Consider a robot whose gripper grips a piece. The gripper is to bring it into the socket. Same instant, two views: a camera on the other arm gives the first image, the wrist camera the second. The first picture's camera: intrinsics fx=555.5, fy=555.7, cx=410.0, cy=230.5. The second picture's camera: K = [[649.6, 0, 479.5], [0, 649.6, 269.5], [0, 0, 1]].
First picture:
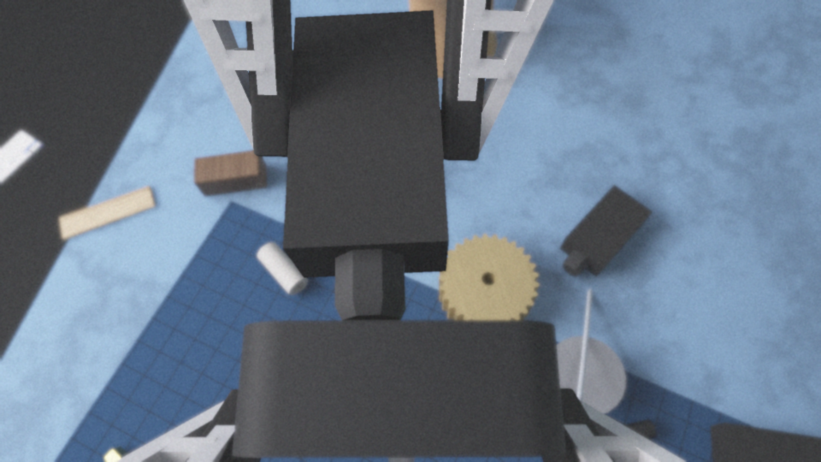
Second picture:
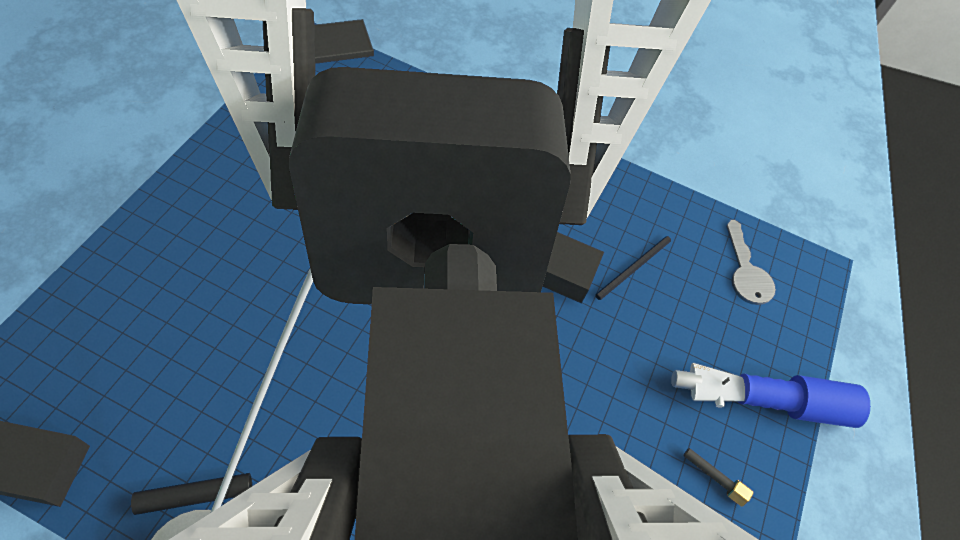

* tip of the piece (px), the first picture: (371, 321)
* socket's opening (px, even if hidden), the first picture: (401, 342)
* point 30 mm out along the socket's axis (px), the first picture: (402, 174)
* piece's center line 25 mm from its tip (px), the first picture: (369, 186)
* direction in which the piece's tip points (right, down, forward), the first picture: [0.04, 0.93, -0.38]
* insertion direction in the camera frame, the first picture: [0.00, 0.95, -0.32]
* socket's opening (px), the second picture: (429, 241)
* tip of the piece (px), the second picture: (459, 260)
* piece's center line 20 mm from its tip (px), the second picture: (460, 371)
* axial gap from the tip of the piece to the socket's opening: 3.4 mm
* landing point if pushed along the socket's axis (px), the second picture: (459, 244)
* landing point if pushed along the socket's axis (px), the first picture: (370, 342)

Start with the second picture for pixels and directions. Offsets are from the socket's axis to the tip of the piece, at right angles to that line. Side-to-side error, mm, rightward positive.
5.1 mm

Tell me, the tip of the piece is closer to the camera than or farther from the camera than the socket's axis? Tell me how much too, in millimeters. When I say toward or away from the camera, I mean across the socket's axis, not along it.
0.3 mm farther

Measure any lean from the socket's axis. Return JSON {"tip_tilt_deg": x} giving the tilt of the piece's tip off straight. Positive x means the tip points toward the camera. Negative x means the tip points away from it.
{"tip_tilt_deg": 4}

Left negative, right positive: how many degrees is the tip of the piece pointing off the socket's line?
-2°

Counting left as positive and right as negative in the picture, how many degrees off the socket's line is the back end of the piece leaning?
-2°

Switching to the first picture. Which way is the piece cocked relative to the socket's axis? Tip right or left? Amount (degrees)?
2° right

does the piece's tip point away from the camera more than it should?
no
